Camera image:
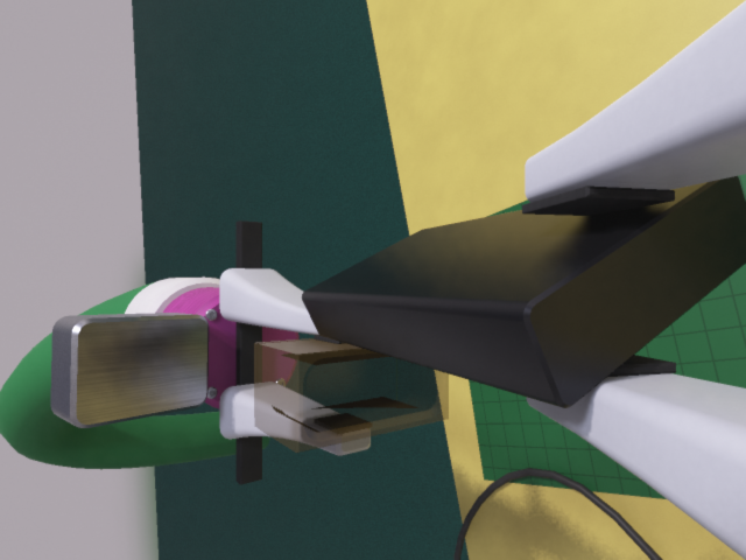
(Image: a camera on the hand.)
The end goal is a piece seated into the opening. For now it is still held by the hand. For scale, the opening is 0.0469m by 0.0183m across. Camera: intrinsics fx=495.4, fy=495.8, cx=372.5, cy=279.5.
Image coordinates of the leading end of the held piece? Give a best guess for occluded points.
x=375, y=280

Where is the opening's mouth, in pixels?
x=381, y=390

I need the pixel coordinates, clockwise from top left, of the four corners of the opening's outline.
x=310, y=367, x=441, y=352, x=441, y=409, x=310, y=436

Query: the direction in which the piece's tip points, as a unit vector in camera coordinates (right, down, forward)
[-0.42, 0.01, 0.91]

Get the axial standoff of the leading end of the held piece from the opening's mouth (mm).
6.3

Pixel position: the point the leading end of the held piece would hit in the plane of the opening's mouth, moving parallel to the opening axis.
x=362, y=280

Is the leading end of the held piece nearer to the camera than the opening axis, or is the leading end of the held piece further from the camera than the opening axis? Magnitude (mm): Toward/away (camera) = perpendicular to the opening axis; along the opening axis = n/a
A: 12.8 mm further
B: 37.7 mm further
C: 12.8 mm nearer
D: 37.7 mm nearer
C

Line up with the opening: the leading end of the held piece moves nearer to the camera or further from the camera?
further

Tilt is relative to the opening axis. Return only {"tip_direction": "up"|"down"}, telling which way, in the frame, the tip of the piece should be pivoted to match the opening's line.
{"tip_direction": "down"}

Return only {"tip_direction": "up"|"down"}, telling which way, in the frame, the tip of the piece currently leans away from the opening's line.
{"tip_direction": "up"}

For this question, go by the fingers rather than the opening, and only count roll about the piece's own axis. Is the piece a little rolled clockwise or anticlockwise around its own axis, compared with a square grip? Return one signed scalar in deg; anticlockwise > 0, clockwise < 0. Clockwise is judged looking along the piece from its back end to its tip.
+26

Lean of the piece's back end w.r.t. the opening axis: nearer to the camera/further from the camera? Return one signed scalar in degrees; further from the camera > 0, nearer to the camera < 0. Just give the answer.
-11

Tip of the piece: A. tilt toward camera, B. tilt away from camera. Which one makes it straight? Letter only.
A

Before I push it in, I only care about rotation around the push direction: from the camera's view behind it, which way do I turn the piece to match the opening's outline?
Clockwise

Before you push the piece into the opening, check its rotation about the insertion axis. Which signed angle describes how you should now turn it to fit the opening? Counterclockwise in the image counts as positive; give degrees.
-26°
